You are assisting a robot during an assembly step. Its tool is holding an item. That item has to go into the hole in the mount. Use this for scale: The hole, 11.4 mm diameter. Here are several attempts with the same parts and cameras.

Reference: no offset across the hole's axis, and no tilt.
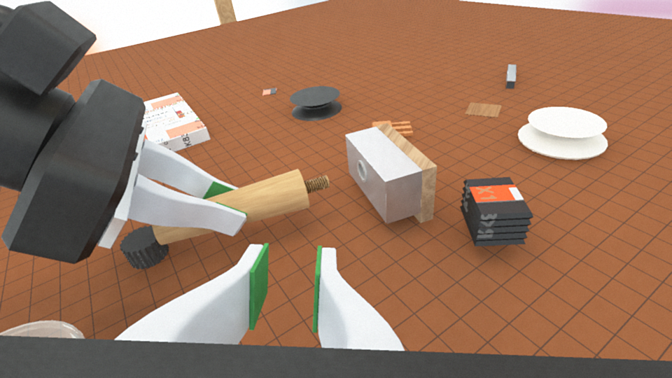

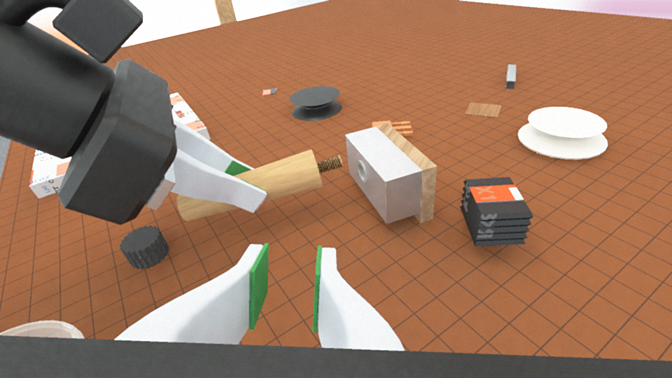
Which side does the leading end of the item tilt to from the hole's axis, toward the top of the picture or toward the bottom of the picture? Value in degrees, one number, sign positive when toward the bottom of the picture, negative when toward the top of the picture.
-1
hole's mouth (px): (361, 171)
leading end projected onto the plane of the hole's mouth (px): (355, 156)

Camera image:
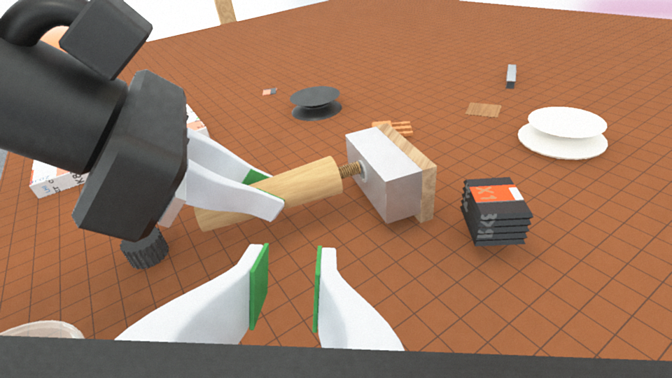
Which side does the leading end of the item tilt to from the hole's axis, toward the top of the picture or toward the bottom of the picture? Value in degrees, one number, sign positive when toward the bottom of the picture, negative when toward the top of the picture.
-2
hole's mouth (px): (361, 171)
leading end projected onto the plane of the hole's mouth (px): (358, 167)

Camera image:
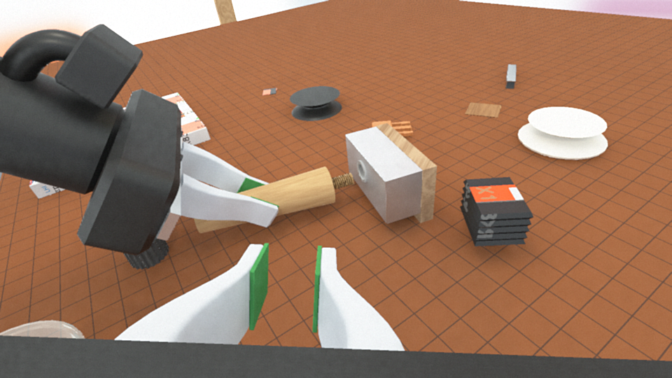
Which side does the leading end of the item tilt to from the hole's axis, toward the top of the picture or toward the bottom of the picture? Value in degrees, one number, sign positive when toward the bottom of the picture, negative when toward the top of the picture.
1
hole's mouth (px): (361, 171)
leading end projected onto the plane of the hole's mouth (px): (356, 177)

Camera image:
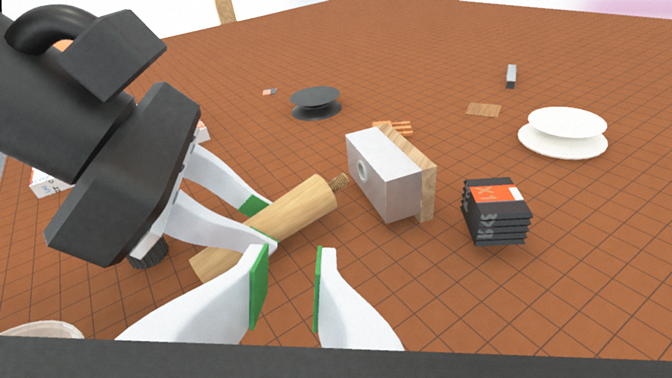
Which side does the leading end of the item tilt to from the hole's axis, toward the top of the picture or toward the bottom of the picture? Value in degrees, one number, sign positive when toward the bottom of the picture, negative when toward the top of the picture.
-15
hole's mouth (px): (361, 171)
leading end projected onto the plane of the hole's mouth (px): (361, 173)

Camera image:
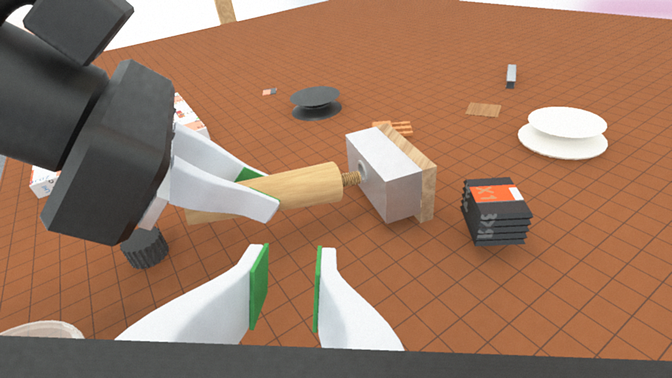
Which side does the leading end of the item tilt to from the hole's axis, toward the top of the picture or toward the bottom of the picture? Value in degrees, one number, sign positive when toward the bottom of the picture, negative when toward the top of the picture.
5
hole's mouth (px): (361, 171)
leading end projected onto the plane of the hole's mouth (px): (364, 175)

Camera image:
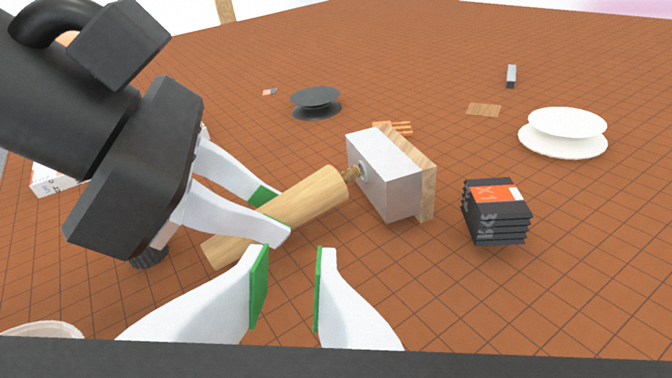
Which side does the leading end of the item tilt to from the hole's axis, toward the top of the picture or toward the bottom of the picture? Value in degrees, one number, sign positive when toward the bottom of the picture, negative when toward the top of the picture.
-13
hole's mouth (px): (361, 171)
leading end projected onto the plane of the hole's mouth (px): (361, 169)

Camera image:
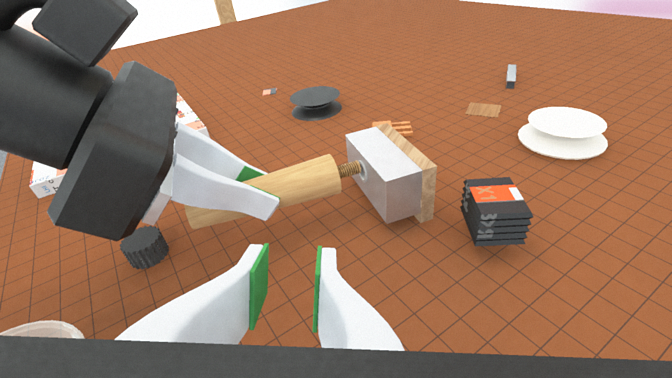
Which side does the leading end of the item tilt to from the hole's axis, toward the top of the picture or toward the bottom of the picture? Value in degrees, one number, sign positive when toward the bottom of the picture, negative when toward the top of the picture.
0
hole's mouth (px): (361, 171)
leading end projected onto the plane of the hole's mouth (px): (362, 165)
